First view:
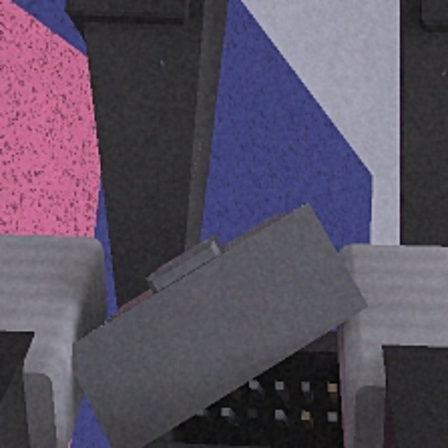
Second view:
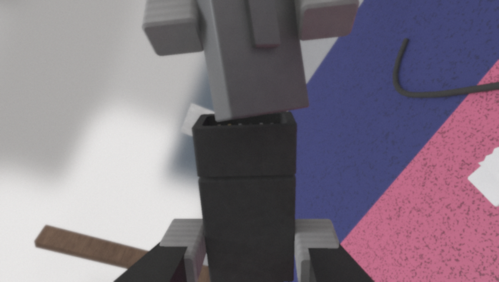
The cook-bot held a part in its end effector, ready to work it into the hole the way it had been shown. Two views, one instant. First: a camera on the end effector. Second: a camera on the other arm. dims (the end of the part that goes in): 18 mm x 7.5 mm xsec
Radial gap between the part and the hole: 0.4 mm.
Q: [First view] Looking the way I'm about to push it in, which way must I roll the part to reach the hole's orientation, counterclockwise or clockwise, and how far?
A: Clockwise, 32°.
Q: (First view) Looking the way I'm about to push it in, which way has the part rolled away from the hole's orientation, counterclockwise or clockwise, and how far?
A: Counterclockwise, 32°.
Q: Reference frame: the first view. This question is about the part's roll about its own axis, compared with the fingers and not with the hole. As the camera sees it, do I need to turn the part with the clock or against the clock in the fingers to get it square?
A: with
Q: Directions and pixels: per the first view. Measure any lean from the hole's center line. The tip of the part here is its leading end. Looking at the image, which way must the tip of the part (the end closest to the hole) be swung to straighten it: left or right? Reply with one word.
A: right
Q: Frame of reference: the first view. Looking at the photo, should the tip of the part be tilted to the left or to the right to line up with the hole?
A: To the right.
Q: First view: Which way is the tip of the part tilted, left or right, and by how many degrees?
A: Left, 6 degrees
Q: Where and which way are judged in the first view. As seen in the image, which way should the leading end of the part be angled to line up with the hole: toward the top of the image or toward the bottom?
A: bottom
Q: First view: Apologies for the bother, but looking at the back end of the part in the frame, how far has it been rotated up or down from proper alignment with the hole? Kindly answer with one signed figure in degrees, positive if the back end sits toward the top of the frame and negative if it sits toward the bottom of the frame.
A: -17°
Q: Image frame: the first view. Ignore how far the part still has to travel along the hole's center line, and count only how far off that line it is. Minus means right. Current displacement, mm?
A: 4 mm
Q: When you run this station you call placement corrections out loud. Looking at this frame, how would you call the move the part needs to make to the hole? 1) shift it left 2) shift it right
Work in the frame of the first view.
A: 2
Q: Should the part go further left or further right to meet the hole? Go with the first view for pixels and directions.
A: right
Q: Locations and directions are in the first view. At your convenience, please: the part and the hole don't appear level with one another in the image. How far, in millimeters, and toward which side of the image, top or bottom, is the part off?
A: Toward the top, 9 mm
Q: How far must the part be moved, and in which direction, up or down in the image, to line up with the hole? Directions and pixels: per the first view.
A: 9 mm down
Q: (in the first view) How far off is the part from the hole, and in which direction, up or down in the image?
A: 9 mm up
